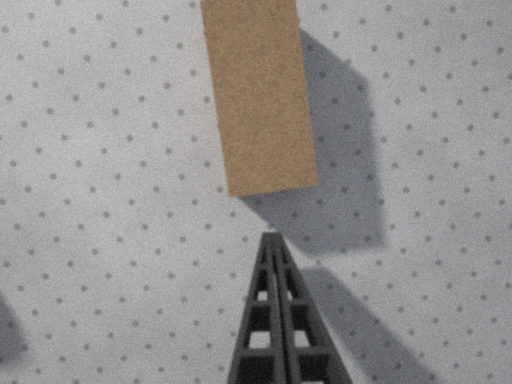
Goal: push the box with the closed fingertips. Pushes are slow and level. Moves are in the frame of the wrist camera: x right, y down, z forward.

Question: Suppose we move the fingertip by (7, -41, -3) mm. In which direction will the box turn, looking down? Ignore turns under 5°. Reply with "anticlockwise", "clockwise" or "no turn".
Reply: anticlockwise
